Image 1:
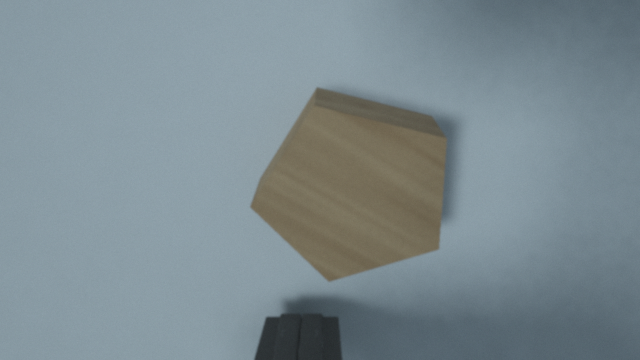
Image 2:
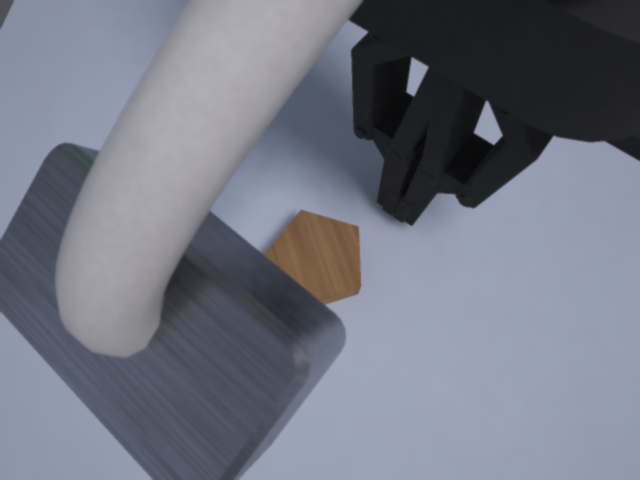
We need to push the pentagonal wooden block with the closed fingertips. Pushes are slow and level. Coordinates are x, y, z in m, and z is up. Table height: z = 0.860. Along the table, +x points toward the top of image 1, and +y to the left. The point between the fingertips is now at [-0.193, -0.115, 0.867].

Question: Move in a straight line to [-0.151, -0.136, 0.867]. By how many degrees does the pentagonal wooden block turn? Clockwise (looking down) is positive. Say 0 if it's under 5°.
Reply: -28

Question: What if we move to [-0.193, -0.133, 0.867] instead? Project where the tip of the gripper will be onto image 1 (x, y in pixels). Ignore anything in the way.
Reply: [370, 345]
